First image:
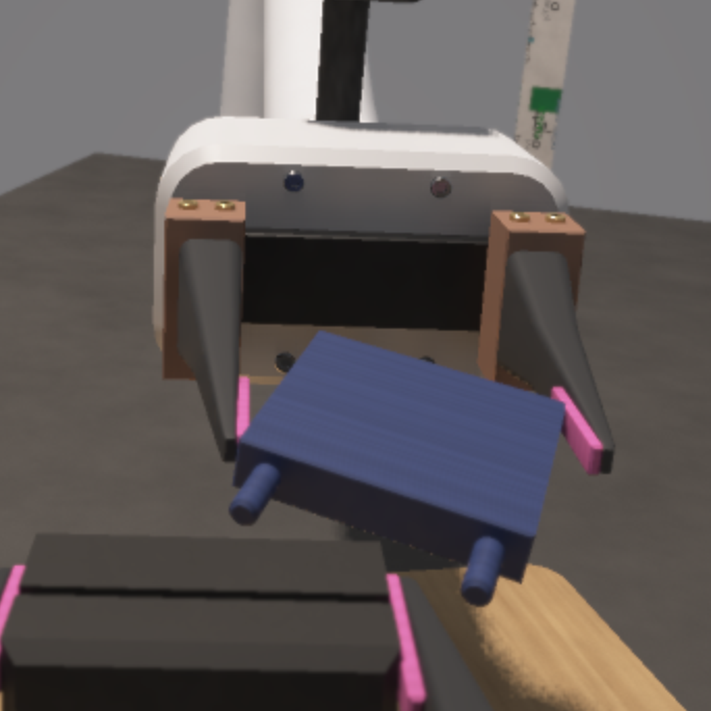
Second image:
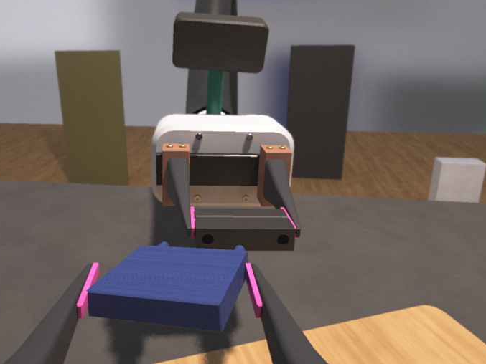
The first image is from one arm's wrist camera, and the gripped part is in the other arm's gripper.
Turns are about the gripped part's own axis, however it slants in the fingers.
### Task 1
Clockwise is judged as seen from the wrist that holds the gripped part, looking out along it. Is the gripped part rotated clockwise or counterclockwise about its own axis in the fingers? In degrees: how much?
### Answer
counterclockwise, 6°

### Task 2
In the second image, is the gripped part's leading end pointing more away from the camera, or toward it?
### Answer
away
